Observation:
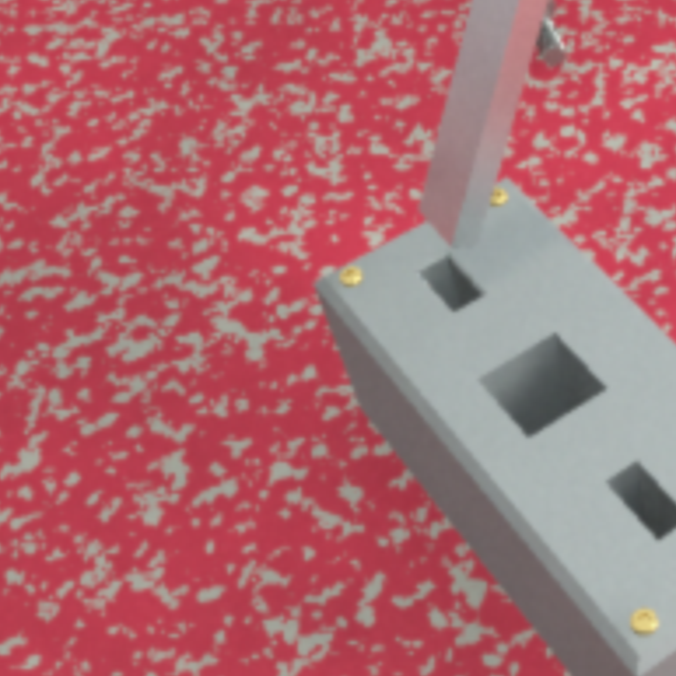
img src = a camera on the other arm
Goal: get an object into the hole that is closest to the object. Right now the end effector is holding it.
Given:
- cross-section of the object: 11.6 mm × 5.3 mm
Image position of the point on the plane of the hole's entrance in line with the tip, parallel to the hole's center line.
[458, 276]
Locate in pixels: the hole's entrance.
[449, 281]
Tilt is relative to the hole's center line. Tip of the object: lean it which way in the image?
Right
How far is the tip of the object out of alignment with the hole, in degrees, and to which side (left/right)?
25 degrees, left
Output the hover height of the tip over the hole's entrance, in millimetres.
11.8 mm
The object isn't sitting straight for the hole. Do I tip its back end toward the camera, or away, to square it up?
Toward
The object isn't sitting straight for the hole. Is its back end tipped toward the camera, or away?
Away
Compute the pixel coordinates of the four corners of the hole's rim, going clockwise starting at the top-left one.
[416, 270], [446, 253], [483, 293], [453, 311]
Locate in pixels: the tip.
[446, 231]
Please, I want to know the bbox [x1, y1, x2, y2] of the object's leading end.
[423, 214, 470, 248]
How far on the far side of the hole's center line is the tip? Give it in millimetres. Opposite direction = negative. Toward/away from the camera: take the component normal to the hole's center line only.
0.7
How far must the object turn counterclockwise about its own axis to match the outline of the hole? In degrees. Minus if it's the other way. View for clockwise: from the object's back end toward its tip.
2
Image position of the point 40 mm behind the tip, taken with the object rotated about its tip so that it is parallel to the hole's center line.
[398, 50]
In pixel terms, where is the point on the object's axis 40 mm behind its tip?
[503, 22]
